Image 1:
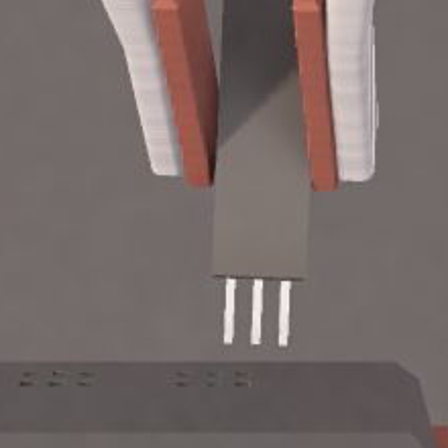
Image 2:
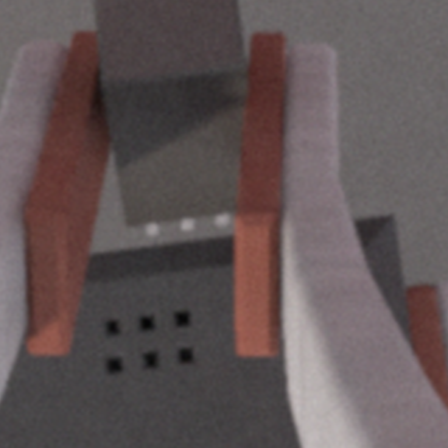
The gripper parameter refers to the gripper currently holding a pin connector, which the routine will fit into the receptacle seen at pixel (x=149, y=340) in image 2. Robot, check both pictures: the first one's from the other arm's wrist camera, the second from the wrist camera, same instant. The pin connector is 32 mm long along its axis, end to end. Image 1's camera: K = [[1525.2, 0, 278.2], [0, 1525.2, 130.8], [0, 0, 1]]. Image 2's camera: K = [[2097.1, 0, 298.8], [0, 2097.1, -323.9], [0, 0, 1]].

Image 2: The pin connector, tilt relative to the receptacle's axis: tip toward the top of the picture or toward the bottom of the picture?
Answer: Down
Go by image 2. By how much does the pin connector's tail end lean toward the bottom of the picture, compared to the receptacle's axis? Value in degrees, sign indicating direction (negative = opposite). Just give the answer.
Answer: -9
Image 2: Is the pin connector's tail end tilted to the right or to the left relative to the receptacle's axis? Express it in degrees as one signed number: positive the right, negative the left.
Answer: +1
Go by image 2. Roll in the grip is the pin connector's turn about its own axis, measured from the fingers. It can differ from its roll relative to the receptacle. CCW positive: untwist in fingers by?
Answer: -9°
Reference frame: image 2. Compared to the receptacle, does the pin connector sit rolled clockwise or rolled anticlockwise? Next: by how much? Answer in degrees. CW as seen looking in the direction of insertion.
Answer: 1 deg anticlockwise
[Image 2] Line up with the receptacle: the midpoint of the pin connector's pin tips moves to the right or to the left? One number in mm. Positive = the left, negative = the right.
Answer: +2.4
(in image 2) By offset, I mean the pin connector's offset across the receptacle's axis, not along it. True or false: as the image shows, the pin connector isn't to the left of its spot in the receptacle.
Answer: True
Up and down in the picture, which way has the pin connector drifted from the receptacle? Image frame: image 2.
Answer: Up
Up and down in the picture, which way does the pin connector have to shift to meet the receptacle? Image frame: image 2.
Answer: Down
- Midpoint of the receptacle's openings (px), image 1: [213, 378]
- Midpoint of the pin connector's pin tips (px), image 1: [255, 341]
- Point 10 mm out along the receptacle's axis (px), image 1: [212, 268]
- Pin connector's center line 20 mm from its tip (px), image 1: [264, 127]
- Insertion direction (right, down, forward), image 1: [0.00, 0.98, 0.18]
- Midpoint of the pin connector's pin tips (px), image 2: [185, 207]
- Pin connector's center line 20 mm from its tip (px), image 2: [176, 105]
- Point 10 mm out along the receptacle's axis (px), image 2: [138, 323]
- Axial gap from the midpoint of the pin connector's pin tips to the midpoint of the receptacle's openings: 0.5 mm
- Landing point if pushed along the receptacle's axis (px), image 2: [186, 208]
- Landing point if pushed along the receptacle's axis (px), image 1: [255, 346]
